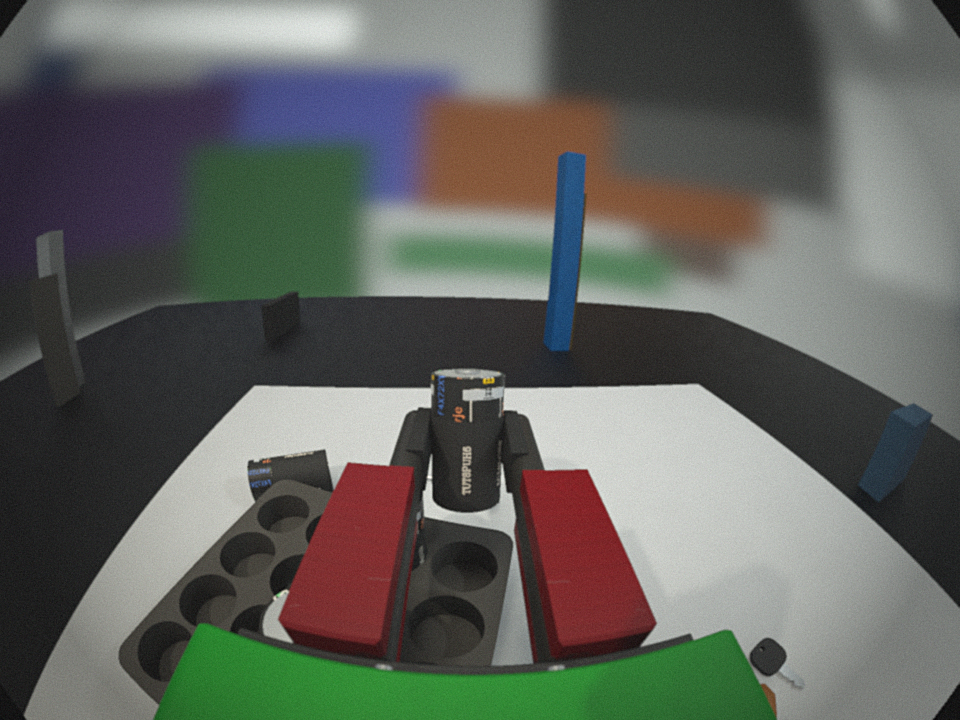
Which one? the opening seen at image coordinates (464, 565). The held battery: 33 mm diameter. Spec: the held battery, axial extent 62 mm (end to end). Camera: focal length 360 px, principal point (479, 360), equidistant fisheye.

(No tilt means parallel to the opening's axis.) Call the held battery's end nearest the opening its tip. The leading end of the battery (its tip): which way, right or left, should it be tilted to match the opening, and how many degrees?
Left, 2°
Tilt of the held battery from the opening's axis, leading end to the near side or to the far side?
Near side
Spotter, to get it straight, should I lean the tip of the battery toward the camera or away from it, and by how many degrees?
Away from the camera, 15°
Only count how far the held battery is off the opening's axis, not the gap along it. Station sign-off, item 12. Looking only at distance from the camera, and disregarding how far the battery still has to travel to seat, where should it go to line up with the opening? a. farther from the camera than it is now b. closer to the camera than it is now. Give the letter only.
b
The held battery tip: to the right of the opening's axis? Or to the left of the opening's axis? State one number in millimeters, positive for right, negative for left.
-1
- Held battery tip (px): (466, 497)
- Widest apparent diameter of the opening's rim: 67 px
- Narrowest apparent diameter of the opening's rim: 50 px
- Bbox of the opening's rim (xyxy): [431, 541, 498, 591]
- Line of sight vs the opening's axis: 37 degrees
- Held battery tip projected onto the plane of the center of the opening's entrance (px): (464, 541)
